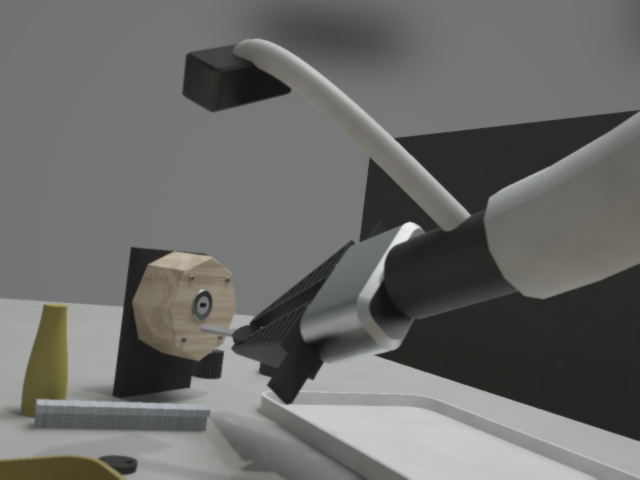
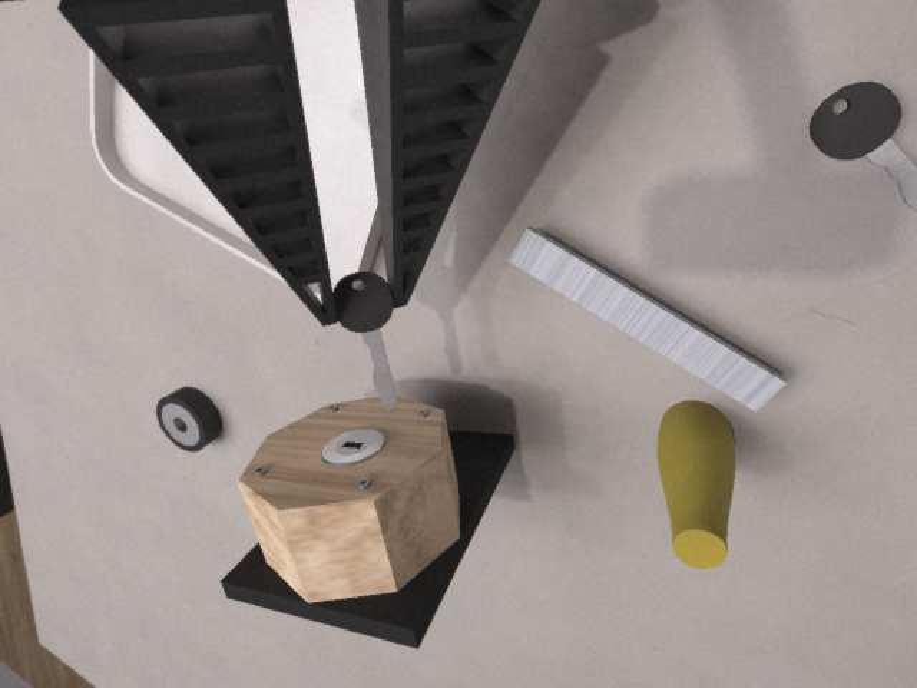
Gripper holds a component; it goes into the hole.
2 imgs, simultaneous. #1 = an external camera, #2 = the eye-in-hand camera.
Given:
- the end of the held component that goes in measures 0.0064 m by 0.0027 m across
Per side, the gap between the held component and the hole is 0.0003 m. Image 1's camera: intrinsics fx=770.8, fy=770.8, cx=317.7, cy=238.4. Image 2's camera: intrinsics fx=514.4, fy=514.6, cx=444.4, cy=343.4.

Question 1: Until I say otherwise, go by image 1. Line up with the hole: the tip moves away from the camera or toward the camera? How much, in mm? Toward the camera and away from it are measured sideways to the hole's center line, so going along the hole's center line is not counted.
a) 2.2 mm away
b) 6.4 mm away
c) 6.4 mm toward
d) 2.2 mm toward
b
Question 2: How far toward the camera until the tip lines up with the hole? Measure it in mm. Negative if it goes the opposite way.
-6.4
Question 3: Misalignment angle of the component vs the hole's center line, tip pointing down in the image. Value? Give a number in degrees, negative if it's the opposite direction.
1.2
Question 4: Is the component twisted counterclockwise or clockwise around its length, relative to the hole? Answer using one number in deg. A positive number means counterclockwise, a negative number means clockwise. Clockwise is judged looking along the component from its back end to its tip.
29.3
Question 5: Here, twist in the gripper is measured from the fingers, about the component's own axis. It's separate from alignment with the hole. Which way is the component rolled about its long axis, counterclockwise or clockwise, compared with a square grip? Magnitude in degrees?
13.8 degrees clockwise
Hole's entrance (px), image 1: (203, 305)
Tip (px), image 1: (200, 327)
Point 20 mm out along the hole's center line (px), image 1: (226, 309)
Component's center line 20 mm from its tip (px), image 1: (224, 331)
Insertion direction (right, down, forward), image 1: [-0.86, -0.10, 0.51]
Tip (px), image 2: (389, 407)
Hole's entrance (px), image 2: (352, 445)
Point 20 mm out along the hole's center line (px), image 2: (338, 391)
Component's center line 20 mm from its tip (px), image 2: (376, 355)
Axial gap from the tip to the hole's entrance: 7.0 mm
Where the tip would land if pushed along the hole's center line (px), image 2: (393, 425)
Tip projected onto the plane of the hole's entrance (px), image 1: (192, 325)
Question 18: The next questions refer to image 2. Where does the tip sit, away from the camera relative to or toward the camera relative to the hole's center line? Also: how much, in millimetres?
6.0 mm away
